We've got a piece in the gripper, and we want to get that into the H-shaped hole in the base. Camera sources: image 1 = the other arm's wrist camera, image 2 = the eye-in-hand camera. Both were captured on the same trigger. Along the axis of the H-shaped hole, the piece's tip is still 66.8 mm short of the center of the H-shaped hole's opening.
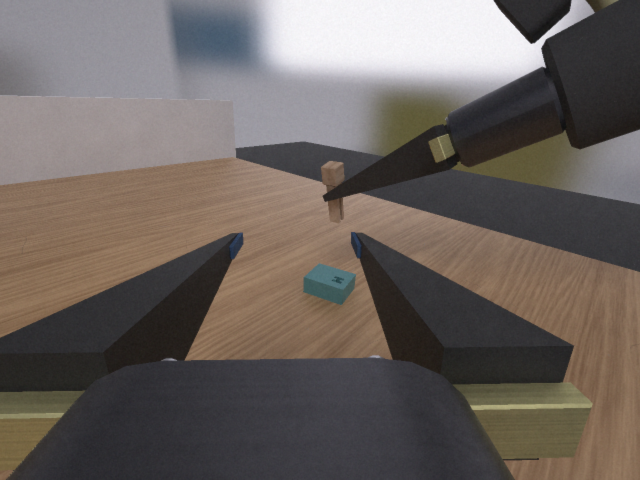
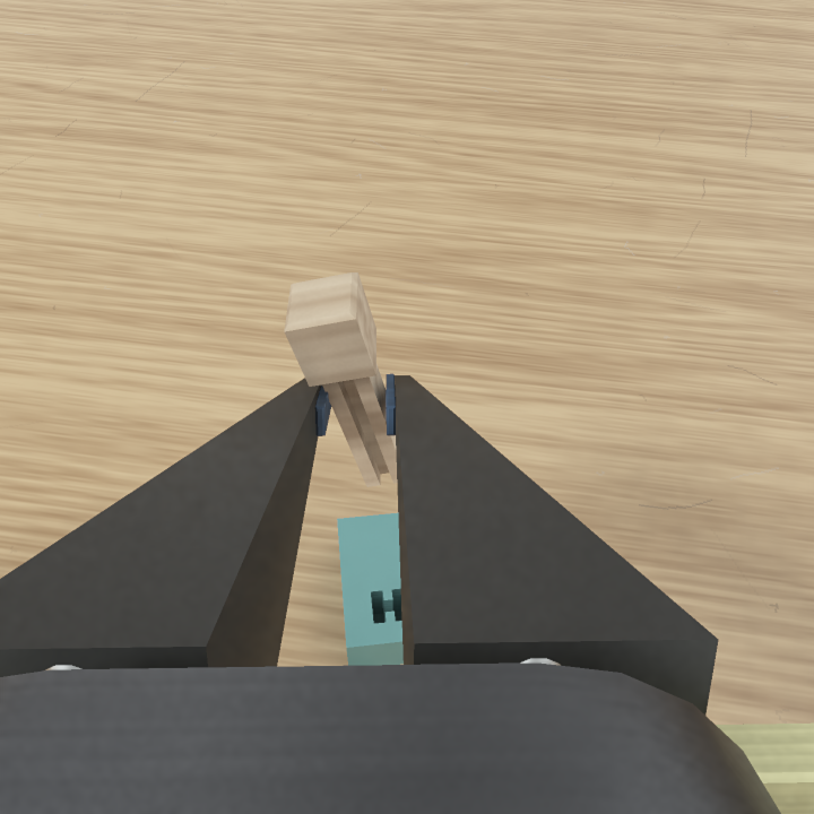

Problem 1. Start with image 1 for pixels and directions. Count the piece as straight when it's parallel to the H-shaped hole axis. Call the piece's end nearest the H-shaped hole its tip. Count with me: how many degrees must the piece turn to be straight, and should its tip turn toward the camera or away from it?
11 degrees, toward the camera.

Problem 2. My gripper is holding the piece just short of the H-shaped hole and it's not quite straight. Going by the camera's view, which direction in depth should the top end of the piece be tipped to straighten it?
Away from the camera

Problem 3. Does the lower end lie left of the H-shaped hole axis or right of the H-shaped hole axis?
Left

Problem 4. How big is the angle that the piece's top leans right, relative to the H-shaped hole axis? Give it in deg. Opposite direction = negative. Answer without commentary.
-8

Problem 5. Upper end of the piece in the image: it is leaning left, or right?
left

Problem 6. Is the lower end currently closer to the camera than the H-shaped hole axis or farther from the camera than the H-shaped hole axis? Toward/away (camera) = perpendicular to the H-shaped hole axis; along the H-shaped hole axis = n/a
Farther
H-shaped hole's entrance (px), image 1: (338, 279)
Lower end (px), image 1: (337, 219)
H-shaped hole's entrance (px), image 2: (389, 605)
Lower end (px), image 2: (387, 467)
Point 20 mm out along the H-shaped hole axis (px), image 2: (389, 576)
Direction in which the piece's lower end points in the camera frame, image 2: [0.21, 0.66, 0.72]
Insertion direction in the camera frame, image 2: [-0.02, 0.64, 0.77]
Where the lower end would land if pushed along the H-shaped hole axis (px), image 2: (387, 585)
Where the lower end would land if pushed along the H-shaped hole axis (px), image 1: (332, 278)

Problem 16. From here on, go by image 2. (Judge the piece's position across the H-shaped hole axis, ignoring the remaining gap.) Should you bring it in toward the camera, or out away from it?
In toward the camera

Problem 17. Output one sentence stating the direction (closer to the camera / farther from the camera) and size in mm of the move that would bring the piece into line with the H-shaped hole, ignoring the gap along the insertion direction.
Move it 6.9 mm closer to the camera.

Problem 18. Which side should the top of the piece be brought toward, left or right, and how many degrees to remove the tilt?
Right, 13°

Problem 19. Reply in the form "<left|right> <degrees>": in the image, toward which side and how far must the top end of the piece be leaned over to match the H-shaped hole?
right 13
